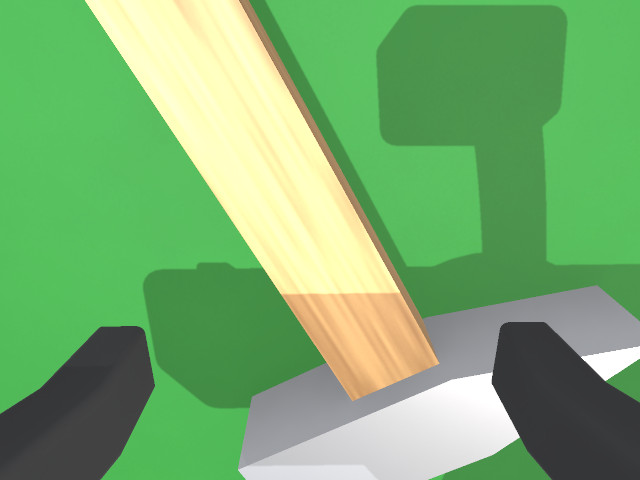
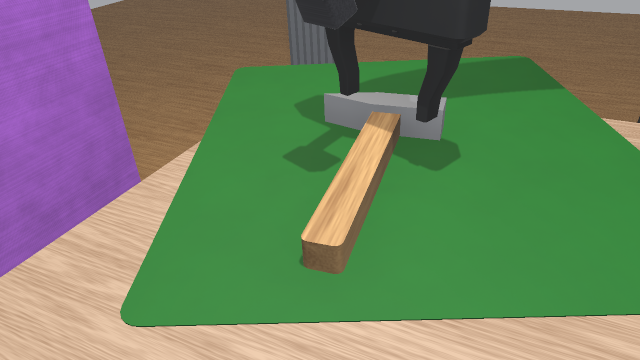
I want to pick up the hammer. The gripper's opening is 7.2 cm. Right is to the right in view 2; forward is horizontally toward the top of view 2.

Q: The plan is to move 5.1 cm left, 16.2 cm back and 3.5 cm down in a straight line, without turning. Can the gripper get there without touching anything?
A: Yes
